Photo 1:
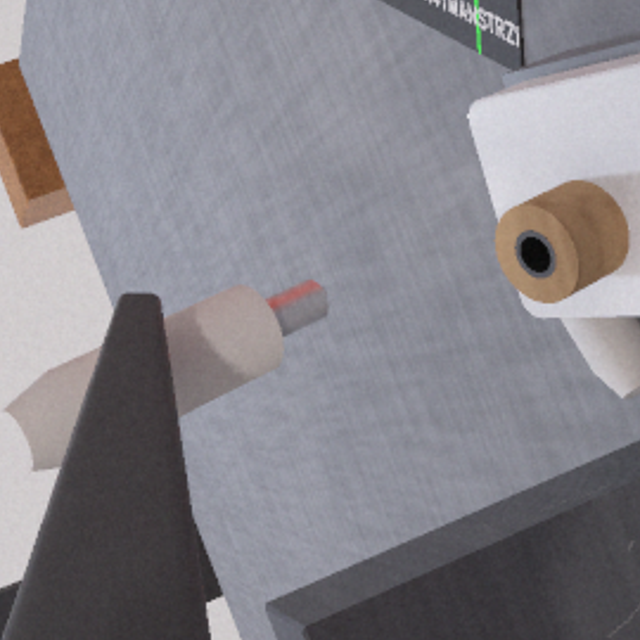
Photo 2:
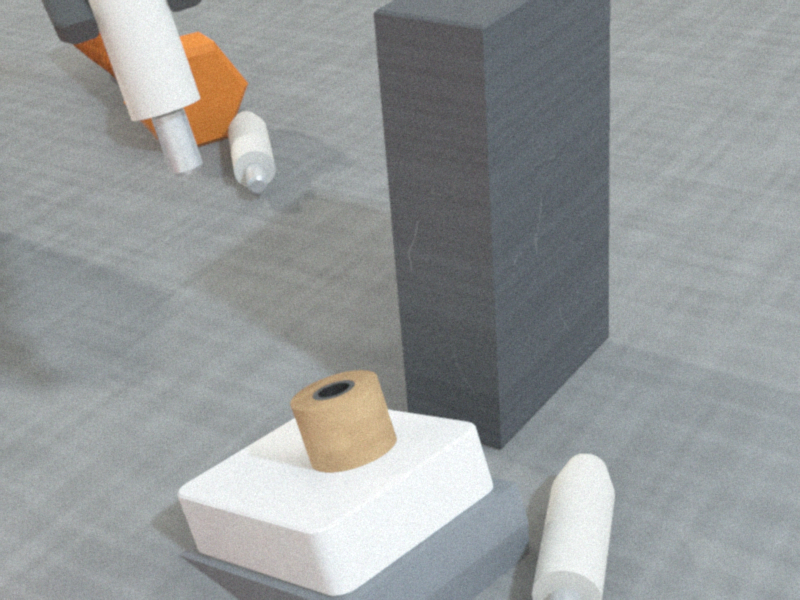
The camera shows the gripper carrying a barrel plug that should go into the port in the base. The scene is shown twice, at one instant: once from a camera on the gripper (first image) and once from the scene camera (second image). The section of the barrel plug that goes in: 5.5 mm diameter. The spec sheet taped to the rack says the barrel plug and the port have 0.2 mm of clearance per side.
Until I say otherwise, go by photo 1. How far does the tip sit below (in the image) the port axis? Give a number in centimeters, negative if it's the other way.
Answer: -0.8

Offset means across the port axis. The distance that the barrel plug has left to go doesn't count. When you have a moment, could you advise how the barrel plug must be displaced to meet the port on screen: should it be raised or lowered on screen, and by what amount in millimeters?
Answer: Lowered, 8 mm

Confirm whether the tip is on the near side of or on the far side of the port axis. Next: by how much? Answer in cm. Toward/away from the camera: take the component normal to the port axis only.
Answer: near side, 0.8 cm

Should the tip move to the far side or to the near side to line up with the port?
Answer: far side

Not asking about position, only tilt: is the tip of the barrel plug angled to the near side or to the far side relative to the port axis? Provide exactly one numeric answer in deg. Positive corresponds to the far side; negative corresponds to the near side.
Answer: 0

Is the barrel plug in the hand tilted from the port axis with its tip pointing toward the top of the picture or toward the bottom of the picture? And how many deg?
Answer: 0°
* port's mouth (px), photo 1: [535, 254]
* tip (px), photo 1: [319, 296]
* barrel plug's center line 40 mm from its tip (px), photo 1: [57, 421]
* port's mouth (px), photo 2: [333, 390]
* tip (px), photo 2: [188, 172]
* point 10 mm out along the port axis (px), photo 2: [316, 338]
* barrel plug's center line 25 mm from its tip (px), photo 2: [136, 25]
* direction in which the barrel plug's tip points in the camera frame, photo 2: [0.29, 0.91, 0.29]
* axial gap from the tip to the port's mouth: 4.4 cm
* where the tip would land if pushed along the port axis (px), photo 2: [273, 412]
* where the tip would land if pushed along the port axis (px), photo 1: [544, 189]
